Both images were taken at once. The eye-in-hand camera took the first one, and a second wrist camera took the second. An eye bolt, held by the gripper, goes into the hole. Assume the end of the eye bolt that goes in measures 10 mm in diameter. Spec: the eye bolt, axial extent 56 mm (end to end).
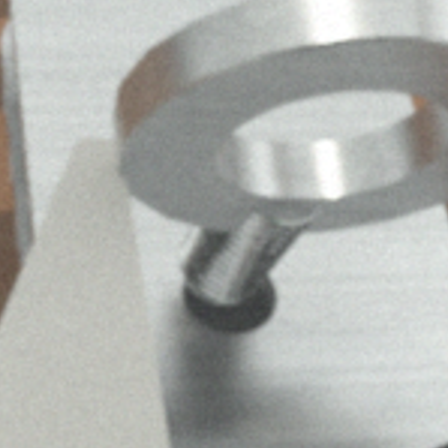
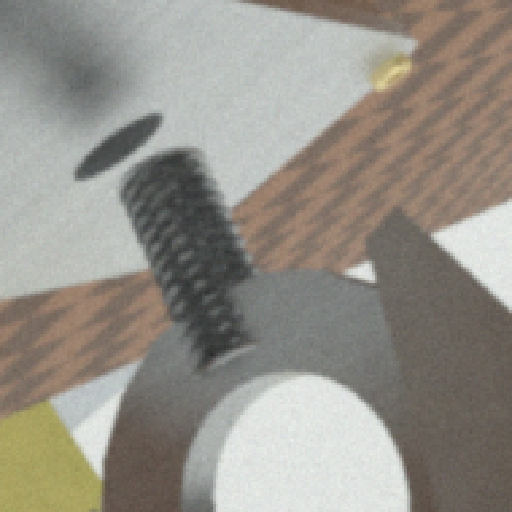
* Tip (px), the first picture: x=219, y=264
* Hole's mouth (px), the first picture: x=229, y=293
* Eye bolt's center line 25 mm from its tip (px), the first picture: x=294, y=167
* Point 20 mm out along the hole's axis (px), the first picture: x=259, y=183
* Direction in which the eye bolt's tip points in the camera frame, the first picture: [-0.25, 0.50, 0.83]
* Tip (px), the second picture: x=160, y=171
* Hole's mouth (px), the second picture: x=119, y=147
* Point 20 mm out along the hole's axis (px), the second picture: x=234, y=307
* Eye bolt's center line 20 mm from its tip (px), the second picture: x=238, y=349
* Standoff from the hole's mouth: 4.5 mm
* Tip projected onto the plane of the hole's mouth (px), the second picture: x=135, y=135
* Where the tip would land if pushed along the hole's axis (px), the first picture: x=213, y=288
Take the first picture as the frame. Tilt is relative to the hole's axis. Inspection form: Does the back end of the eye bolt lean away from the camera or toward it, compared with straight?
The back end leans 10.2° toward the camera.
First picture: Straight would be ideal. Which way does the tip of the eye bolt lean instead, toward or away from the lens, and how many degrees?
Away from the lens, 10.2°
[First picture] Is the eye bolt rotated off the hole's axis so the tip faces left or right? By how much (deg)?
11.3° left
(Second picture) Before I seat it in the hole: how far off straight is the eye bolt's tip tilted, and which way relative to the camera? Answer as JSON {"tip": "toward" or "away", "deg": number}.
{"tip": "away", "deg": 10.3}
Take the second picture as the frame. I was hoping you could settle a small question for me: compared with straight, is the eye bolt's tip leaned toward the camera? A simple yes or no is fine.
No
